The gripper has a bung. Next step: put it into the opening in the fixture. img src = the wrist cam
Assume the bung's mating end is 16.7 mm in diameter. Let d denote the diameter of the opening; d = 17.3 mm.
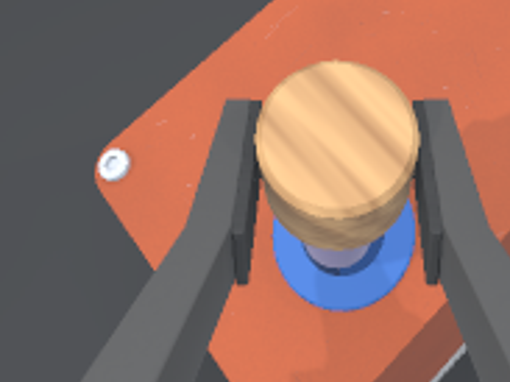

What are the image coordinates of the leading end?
(337, 231)
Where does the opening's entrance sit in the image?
(342, 229)
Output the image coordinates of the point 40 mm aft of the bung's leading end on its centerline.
(337, 149)
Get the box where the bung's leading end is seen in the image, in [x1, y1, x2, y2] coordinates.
[303, 197, 371, 268]
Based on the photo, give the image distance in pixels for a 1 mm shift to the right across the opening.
4.9
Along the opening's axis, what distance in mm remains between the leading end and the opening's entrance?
9.4 mm
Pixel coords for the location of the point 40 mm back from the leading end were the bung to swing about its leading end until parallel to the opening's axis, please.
(288, 170)
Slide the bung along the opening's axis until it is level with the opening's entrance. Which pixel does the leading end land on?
(345, 242)
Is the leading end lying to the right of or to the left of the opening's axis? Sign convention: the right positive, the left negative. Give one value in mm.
0.7
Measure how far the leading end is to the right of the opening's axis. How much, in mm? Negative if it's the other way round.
0.7
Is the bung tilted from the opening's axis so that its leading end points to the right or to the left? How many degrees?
left, 10 degrees
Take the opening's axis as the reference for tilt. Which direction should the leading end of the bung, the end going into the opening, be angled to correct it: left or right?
right
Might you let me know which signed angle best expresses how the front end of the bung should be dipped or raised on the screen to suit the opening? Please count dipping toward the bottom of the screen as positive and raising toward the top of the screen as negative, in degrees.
-4°
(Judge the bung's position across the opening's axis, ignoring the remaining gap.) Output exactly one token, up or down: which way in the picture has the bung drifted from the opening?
down
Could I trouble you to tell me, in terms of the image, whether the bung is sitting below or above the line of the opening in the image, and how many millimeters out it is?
Below, 2.5 mm
